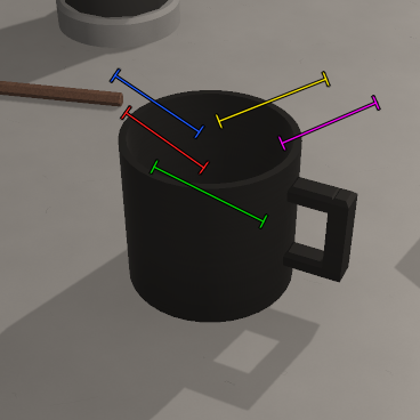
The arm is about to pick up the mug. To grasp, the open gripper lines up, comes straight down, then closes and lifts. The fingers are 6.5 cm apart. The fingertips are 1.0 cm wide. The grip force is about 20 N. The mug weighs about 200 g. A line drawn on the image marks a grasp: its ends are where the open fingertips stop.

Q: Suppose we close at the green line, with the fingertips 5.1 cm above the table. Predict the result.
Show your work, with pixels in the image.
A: Open fingertips: [154, 166] and [263, 221]
Way in: a finger hits the mug at [272, 171].
Answer: A finger hits the mug on the way in.
